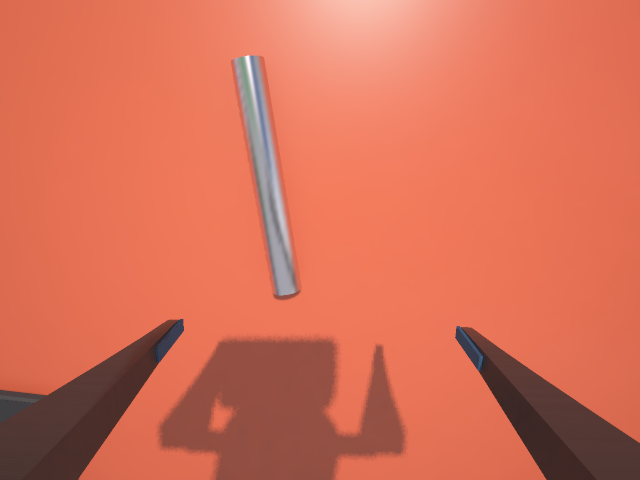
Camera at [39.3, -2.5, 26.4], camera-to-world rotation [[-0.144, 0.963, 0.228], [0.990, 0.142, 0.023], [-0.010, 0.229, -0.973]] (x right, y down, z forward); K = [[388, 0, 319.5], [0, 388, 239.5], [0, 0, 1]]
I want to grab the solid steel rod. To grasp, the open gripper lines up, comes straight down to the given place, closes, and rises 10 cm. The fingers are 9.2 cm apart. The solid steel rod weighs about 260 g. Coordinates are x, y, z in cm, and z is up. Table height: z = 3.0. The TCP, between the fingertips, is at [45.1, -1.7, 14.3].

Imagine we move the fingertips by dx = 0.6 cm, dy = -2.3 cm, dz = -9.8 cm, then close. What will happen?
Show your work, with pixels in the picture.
Open fingertips: [203, 255] and [359, 259]
Their height above the table: 1.5 cm
Way in: clear.
The fingers overlap it by 0.3 cm from their tips.
They meet a corner or a slope.
That's too steep for friction to hold.
Answer: It slips out of the fingers as they lift.

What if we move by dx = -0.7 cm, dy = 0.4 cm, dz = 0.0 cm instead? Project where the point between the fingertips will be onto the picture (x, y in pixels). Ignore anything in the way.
[335, 309]

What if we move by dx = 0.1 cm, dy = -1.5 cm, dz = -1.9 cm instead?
[280, 303]

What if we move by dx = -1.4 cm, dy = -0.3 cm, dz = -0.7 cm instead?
[317, 280]

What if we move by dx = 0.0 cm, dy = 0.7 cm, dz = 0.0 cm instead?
[341, 331]

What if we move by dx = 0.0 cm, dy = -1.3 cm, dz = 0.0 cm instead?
[281, 322]

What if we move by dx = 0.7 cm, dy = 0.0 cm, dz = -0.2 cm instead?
[316, 344]

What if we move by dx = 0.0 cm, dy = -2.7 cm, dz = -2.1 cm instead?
[251, 294]

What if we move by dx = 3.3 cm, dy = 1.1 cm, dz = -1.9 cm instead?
[334, 384]
